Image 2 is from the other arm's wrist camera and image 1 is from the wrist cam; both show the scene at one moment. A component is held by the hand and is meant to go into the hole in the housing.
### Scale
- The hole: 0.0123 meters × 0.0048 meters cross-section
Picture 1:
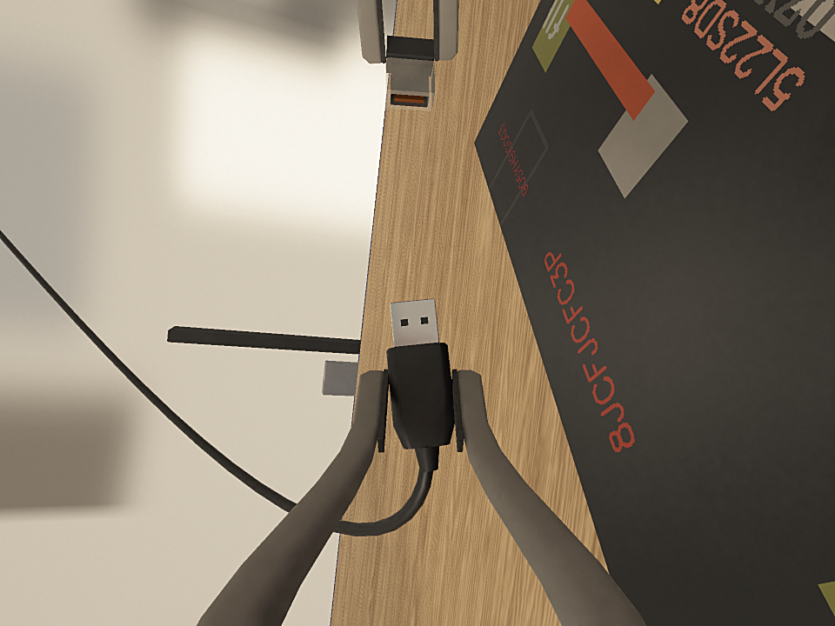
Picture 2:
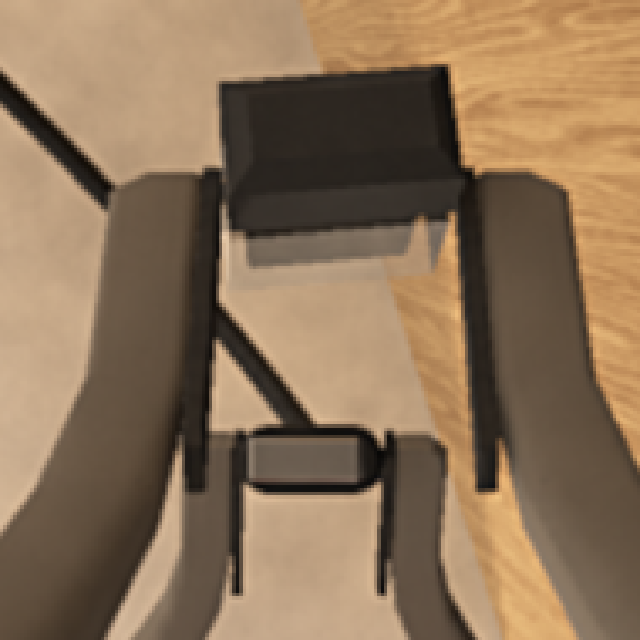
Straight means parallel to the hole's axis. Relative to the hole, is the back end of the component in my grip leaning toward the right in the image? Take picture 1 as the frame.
Yes

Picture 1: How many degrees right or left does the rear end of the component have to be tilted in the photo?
6° left.

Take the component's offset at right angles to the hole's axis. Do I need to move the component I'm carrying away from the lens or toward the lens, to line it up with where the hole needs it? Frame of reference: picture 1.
I need to move it away from the lens.

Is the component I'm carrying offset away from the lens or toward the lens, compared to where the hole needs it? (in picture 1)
It's offset toward the lens.

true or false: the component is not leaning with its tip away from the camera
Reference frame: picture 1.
true

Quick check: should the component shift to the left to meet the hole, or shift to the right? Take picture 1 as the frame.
It should shift to the left.

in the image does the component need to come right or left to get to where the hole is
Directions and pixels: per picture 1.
left
